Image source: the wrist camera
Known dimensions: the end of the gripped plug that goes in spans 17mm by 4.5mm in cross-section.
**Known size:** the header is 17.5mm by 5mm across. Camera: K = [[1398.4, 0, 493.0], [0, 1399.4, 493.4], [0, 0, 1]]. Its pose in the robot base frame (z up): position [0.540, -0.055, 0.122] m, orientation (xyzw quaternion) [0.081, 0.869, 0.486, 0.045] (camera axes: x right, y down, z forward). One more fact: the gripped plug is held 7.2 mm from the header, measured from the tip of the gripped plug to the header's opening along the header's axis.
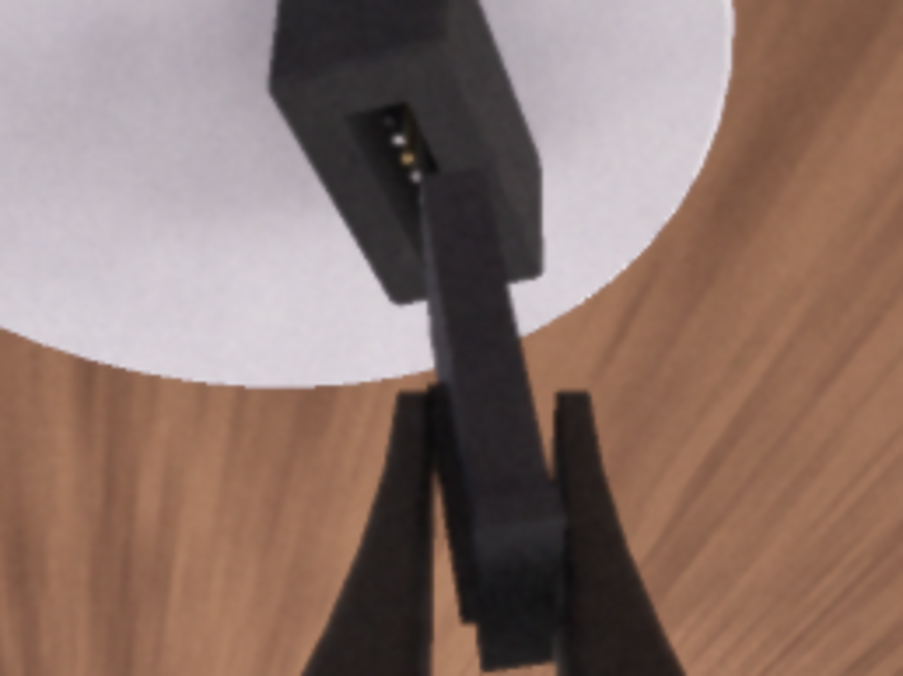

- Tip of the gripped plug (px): x=454, y=254
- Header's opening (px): x=416, y=191
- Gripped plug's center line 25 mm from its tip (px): x=508, y=542
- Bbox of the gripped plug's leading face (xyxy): [418, 165, 485, 332]
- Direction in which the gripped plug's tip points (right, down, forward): [-0.15, -0.83, 0.54]
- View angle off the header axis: 46°
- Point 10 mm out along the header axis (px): x=412, y=292
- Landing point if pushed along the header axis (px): x=455, y=182
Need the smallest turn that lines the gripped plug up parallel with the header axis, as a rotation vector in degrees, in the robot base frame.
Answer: [0, 9, 0]
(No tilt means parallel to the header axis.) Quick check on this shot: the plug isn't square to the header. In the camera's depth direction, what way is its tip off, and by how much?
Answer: Away from the camera, 2°
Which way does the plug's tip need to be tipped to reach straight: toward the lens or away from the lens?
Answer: Toward the lens, by 2°.
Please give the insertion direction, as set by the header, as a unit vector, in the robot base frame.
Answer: [0.00, 0.00, -1.00]
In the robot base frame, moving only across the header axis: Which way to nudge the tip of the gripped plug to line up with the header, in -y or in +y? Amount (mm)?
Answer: +y, 0.4 mm
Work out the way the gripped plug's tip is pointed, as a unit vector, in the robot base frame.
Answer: [0.16, 0.00, -0.99]
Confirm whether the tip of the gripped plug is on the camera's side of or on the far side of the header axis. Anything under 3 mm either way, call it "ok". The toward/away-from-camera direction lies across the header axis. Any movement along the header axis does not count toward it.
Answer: ok
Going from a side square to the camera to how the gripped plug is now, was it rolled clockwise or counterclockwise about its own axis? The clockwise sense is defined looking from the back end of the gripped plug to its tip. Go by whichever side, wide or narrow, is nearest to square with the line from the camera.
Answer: Clockwise
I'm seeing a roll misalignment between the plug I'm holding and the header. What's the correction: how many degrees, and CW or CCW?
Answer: 17° CCW
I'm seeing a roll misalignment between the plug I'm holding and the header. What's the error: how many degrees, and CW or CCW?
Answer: 17° CW
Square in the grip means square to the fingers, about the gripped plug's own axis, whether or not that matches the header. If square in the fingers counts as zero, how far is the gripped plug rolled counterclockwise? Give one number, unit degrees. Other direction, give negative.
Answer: 0
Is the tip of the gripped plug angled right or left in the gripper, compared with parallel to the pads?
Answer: Left
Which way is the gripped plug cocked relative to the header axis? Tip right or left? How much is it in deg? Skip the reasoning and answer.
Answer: Left, 9°
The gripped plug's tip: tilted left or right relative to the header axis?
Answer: Left
